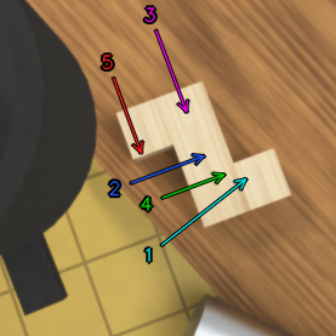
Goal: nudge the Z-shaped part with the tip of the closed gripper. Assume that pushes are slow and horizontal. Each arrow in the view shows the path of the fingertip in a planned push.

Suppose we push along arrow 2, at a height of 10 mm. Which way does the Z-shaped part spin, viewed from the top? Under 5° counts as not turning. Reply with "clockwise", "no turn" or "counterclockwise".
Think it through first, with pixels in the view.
The push goes from (131, 183) to (203, 156).
In the view, it goes mostly right.
The center of mass is at (202, 155).
The push's line passes through the center of mass.
Pushing right, through the center of mass, slides it with almost no turn.
Answer: no turn
